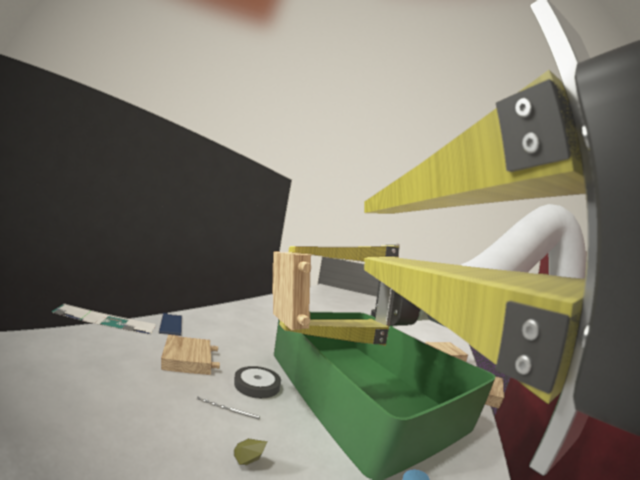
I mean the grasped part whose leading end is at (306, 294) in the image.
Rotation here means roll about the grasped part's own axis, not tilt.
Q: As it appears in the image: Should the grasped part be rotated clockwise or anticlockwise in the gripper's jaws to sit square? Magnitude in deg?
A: clockwise, 6 degrees
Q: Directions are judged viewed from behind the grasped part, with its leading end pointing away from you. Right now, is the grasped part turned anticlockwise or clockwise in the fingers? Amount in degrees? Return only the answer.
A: clockwise, 6 degrees
